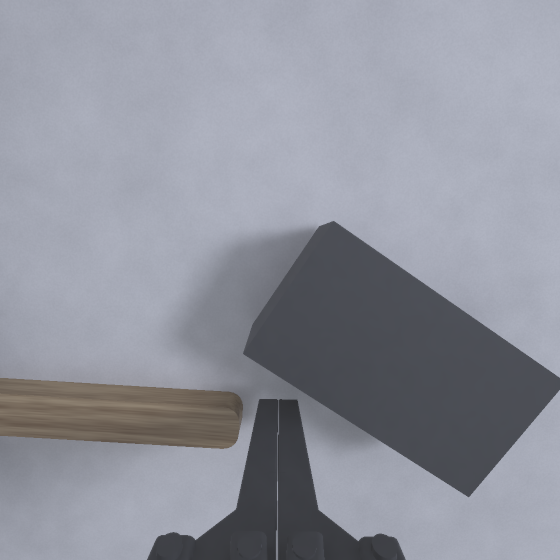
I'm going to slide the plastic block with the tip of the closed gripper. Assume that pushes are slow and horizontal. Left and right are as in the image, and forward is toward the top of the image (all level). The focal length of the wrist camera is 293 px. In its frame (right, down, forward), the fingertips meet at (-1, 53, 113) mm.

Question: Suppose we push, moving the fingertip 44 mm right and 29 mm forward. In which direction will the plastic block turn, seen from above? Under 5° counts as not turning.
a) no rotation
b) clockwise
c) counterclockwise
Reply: a

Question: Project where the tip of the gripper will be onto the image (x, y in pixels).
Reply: (396, 346)

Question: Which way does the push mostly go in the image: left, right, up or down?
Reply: right

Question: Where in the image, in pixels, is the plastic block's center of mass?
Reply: (386, 349)

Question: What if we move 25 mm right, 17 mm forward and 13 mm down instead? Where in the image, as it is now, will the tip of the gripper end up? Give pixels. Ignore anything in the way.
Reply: (337, 362)

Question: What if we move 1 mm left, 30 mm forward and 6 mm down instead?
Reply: (276, 338)

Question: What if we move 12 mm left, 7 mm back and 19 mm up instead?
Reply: (240, 472)
